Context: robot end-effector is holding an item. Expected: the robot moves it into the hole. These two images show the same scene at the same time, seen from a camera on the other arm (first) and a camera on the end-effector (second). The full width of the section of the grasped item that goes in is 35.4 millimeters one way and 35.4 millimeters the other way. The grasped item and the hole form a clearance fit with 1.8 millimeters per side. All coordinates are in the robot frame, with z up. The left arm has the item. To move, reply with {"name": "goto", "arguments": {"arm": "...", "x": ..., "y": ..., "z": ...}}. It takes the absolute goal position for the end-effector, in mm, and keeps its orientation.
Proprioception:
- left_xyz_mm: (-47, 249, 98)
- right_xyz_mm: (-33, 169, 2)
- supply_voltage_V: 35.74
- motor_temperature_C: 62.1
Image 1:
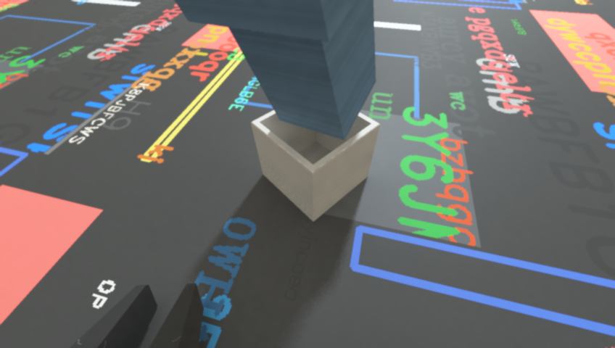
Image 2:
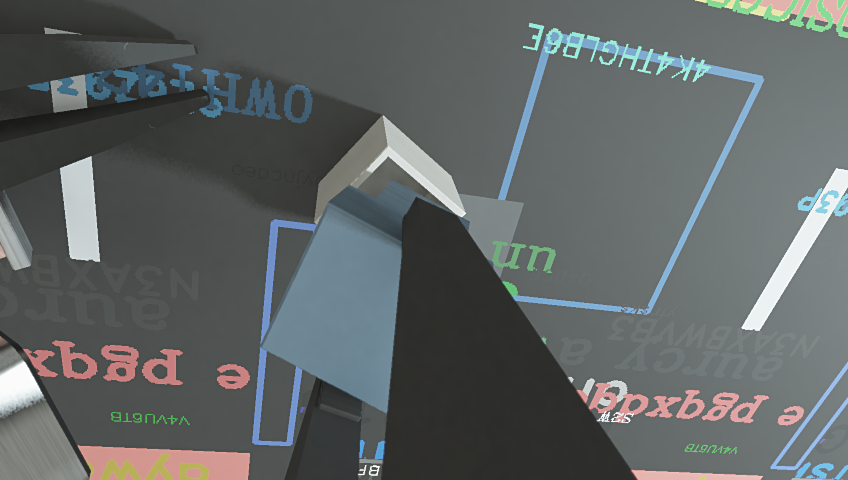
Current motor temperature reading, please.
62.1 C
